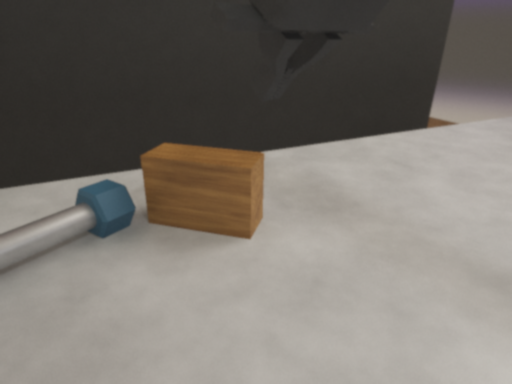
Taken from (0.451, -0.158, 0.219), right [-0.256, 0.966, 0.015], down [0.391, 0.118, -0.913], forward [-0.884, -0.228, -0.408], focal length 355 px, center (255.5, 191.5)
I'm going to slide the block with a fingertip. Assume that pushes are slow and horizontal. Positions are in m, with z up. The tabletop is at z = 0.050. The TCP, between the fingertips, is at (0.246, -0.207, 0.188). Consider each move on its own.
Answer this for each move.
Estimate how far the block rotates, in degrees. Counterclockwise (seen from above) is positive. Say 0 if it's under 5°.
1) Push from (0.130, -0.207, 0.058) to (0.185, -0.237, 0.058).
-20
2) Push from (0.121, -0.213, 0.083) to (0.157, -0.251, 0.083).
-13
